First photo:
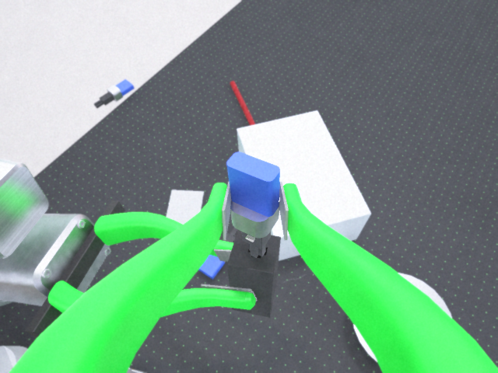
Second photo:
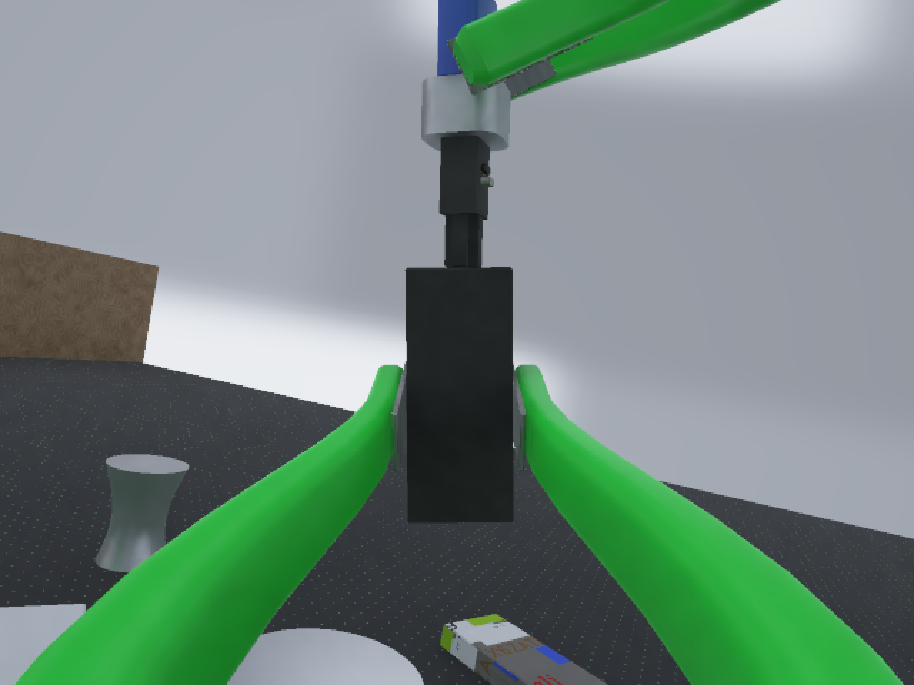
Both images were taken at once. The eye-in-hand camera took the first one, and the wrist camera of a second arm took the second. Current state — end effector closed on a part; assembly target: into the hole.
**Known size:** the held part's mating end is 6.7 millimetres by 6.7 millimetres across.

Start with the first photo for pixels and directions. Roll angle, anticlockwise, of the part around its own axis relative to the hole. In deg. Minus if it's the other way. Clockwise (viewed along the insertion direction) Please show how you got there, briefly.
Across its tip, its midline runs from (250, 247) to (264, 254)
Matched to the hole, that would run from (249, 249) to (265, 252)
So it's rolled about 18° clockwise
Final answer: -18

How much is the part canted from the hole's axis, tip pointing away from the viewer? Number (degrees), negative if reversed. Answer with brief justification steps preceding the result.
If it were straight, the part would be seen about 32° from end-on
It's seen about 31° from end-on
Its rear end leans 32 - 31 = 1° toward the viewer, so its tip points away from the viewer
Final answer: 1

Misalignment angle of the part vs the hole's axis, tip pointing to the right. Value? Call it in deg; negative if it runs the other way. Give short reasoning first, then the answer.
Tip at (257, 251)
50 mm back along its center line: (253, 169)
If it were straight, that would be at (258, 167)
The difference has a component of 5.0 px to the left
At about 3.1 px/mm, that's 5.0 / 3.1 = 1.6 mm
Its rear end leans asin(1.6 / 50) = 2° that way, so its tip points to the right
Final answer: 2

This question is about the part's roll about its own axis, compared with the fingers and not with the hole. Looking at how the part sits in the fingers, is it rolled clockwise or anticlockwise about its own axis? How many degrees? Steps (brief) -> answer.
Across its tip, its midline runs from (250, 247) to (264, 254)
Square in the fingers, that would run from (249, 251) to (265, 251)
So it's rolled about 30° clockwise
Final answer: clockwise, 30°

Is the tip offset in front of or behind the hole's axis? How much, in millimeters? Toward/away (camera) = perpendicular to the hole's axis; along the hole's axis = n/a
in front, 1.4 mm
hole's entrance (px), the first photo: (257, 249)
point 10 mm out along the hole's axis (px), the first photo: (258, 236)
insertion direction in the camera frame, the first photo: [0.01, 0.66, 0.75]
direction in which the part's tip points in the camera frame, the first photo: [0.04, 0.65, 0.76]
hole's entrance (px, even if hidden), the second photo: (455, 272)
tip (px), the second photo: (463, 267)
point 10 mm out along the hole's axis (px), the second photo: (455, 220)
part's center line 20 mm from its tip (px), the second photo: (465, 162)
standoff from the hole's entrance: 1.0 mm
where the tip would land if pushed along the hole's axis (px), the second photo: (463, 272)
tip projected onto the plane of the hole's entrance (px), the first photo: (257, 252)

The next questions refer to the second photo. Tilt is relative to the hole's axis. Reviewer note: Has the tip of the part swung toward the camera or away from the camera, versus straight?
The tip has swung 2° away from the camera.
